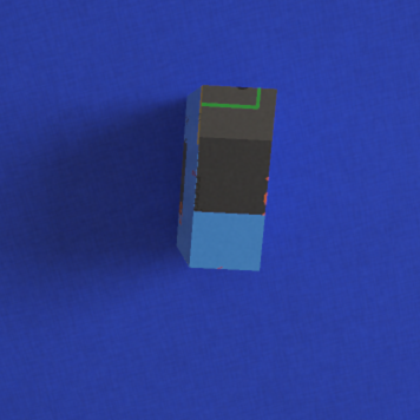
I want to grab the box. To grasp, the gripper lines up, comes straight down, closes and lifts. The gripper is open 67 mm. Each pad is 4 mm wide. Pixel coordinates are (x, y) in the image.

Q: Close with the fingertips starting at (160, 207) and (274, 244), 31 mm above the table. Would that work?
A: Yes
